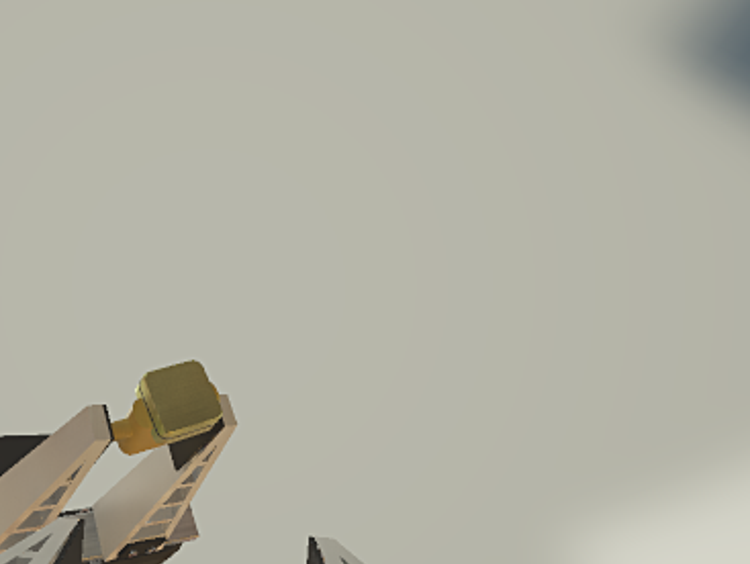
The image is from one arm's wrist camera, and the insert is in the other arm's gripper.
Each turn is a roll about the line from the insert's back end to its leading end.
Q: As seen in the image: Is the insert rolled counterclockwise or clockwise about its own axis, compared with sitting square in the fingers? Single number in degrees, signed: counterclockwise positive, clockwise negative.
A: 8
